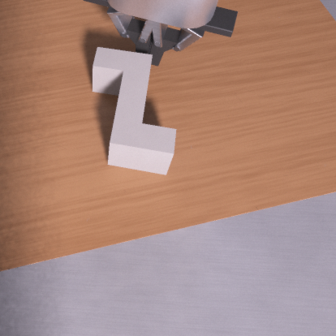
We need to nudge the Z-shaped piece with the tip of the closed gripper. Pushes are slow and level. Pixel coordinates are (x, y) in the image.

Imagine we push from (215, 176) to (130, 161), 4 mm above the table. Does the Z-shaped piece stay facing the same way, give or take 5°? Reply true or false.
false

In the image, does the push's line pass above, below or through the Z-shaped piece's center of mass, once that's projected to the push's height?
Below it

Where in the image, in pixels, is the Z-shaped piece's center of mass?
(130, 108)

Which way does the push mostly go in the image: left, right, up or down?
left
